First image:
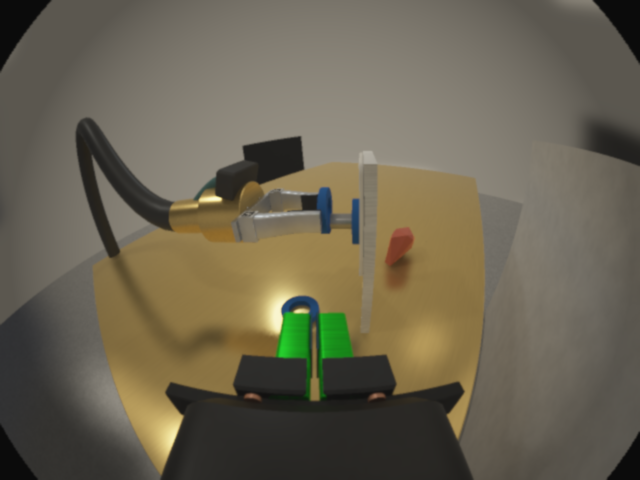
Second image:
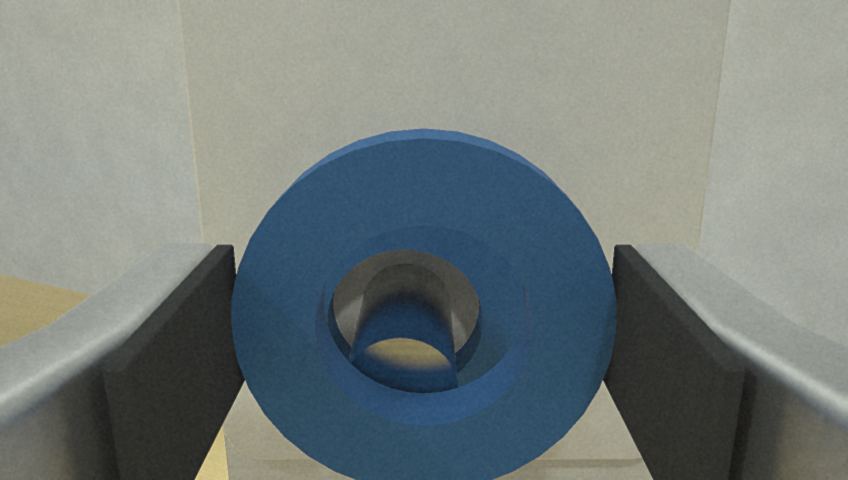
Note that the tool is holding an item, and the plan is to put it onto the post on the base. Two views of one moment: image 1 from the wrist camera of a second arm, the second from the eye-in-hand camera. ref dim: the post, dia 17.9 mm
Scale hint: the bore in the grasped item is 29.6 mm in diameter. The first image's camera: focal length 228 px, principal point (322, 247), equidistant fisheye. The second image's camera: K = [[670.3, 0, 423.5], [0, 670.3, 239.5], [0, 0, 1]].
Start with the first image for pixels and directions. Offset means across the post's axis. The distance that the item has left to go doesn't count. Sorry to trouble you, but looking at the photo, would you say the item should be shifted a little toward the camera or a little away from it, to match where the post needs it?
away
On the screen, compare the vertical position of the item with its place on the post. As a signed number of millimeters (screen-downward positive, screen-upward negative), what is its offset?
-12.1 mm
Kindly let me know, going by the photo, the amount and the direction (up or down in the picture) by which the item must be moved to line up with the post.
Down, 12.1 mm
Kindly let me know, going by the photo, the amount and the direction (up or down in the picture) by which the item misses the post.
Up, 12.1 mm
